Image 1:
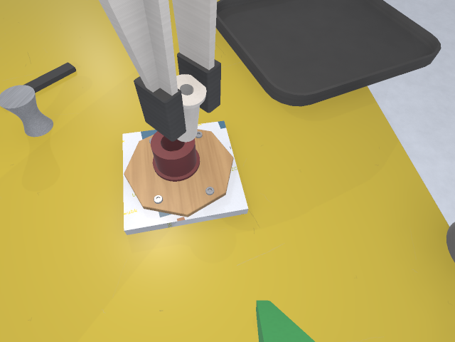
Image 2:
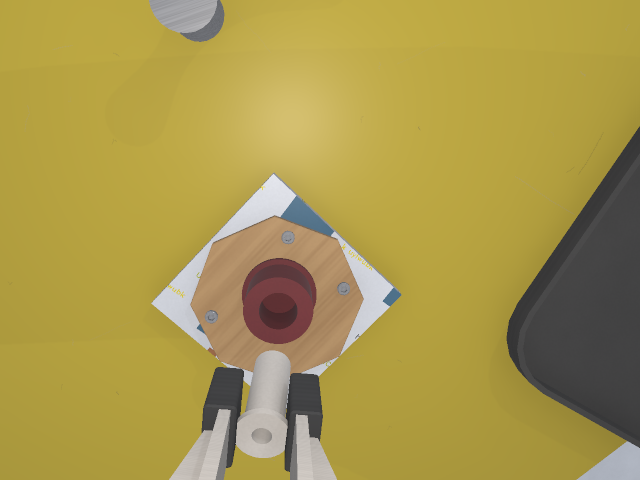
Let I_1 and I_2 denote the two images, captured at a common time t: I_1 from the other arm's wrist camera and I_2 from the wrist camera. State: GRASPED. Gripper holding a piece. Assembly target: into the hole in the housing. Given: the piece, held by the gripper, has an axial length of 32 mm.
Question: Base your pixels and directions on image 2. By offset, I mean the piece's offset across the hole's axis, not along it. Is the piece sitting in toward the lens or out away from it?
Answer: out

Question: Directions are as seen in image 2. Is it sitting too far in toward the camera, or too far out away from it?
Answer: Too far out away from it

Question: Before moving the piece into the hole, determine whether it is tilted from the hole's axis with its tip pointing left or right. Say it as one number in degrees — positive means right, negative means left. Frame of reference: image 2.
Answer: 3

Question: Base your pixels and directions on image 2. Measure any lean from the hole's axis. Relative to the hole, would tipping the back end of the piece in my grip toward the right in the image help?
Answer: Yes

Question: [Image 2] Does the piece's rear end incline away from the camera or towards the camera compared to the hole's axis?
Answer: away

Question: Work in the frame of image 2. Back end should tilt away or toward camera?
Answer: toward
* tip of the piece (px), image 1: (185, 131)
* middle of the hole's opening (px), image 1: (172, 141)
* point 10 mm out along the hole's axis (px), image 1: (170, 130)
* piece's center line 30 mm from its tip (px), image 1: (186, 92)
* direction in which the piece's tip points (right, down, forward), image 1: [-0.15, 0.41, 0.90]
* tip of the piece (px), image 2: (272, 365)
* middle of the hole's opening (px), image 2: (278, 311)
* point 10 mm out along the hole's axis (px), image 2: (277, 321)
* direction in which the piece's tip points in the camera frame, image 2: [0.01, -0.39, 0.92]
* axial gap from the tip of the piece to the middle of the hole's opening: 18.1 mm
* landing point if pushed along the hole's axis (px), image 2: (274, 343)
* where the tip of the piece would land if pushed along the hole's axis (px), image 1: (188, 153)
